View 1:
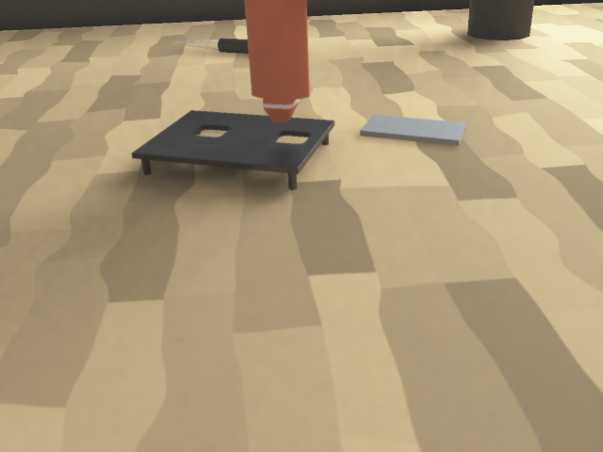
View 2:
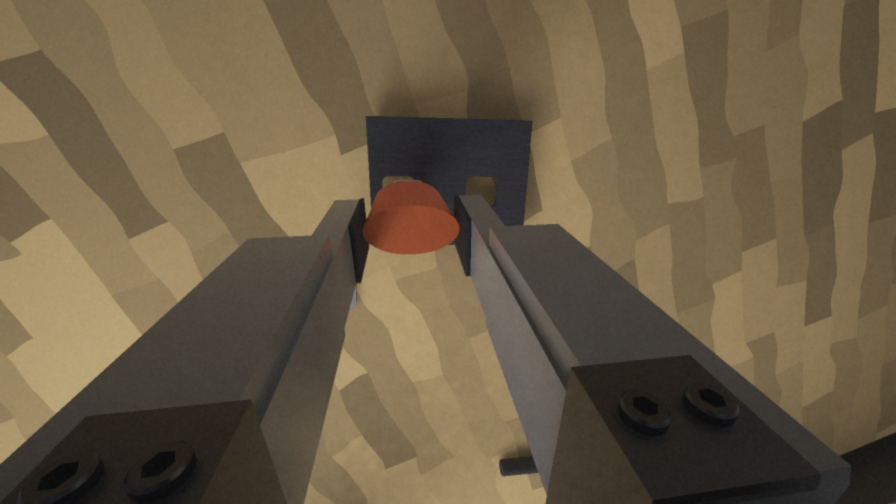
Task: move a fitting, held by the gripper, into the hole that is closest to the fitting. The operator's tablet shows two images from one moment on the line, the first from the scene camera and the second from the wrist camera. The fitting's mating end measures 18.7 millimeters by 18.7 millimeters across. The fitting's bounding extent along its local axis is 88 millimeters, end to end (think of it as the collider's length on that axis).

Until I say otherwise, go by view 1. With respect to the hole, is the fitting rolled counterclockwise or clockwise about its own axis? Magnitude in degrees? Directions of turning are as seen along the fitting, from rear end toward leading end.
counterclockwise, 1°
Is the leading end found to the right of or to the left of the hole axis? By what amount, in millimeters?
left, 6 mm
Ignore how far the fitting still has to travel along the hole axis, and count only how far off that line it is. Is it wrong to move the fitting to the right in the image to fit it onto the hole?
No
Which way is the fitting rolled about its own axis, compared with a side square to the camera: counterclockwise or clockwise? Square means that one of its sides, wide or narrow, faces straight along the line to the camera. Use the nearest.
clockwise
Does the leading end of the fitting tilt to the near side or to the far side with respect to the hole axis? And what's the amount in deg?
near side, 1°
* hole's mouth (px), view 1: (291, 137)
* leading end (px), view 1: (281, 119)
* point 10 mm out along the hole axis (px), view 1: (291, 121)
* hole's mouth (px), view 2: (398, 192)
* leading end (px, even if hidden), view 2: (407, 193)
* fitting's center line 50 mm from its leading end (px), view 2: (409, 210)
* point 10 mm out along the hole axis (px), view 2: (398, 195)
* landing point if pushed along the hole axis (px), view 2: (407, 190)
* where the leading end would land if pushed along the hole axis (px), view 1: (282, 137)
